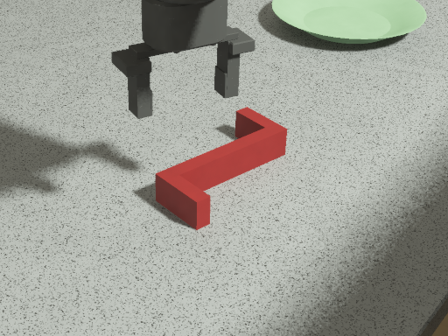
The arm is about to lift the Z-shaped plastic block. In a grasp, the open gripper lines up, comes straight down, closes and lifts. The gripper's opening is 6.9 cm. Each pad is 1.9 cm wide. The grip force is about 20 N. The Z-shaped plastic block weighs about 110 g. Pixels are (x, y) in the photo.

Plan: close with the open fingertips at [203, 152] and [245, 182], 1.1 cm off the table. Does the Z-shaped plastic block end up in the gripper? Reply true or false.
true
